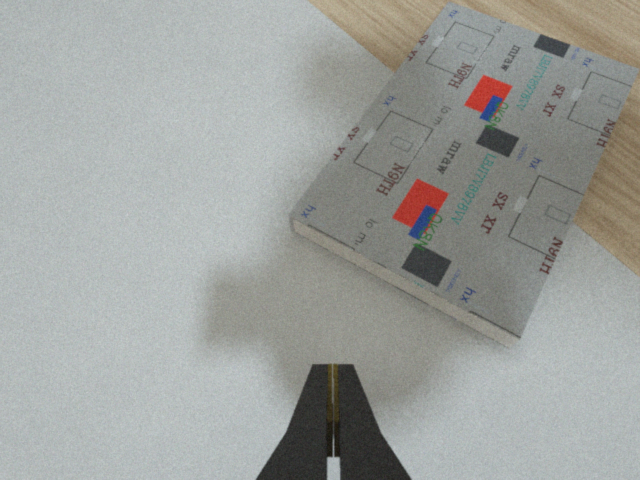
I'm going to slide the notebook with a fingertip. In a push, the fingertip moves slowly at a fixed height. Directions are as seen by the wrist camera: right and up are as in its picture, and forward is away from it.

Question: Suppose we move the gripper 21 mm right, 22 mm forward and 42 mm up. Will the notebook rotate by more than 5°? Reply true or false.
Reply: false

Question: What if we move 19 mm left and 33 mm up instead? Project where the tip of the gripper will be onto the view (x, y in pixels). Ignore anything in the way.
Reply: [268, 270]

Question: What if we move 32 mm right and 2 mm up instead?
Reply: [438, 371]
